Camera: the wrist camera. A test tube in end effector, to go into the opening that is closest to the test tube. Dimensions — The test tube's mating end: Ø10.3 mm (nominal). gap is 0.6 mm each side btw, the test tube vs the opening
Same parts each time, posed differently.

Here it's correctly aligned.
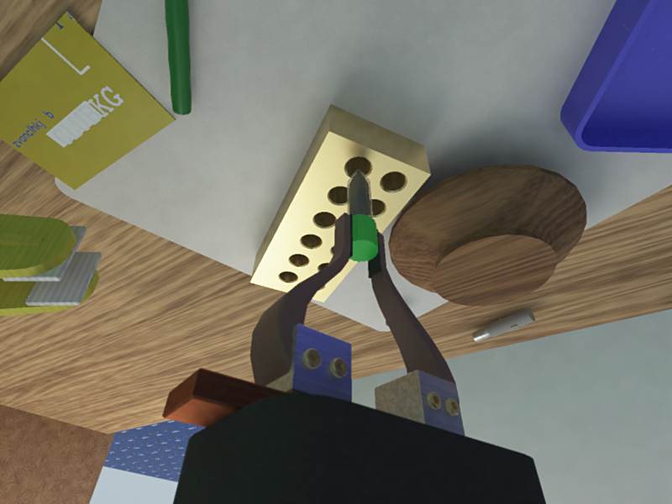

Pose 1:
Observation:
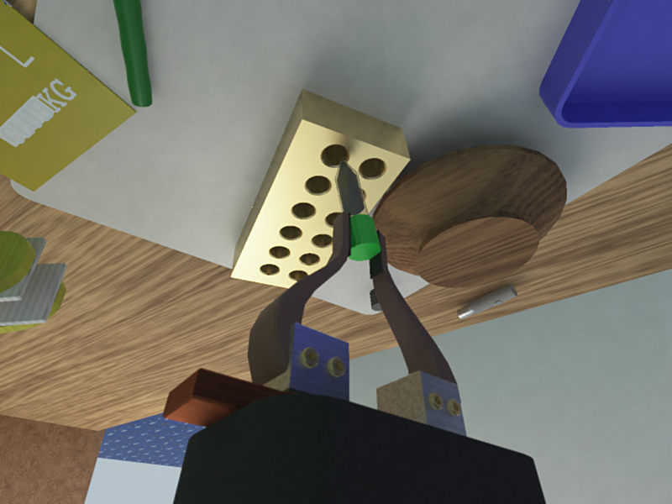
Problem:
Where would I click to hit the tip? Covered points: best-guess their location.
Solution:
x=342, y=162
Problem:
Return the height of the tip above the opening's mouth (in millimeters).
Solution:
1.0 mm

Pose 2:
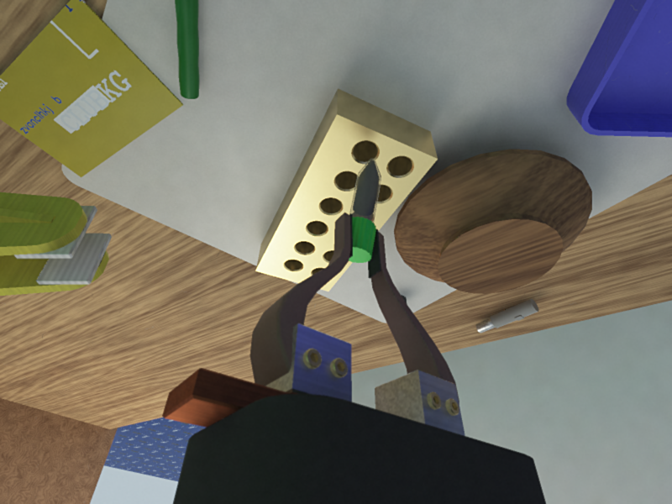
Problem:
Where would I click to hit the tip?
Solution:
x=372, y=160
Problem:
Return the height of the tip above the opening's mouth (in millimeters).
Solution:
9.8 mm

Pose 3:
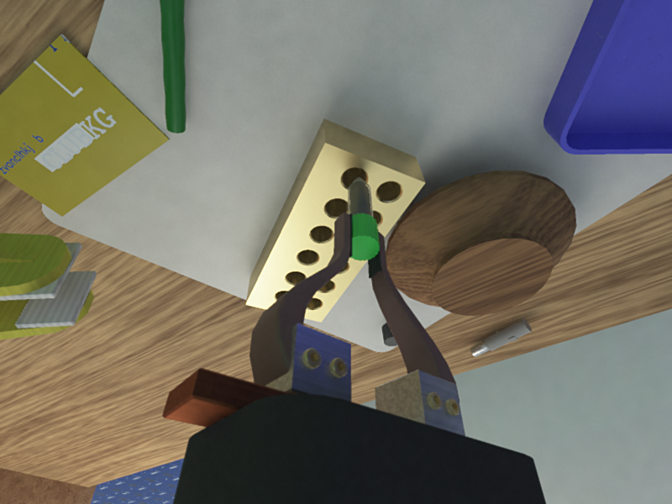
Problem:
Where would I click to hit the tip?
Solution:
x=358, y=179
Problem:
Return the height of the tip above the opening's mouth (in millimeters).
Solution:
0.2 mm
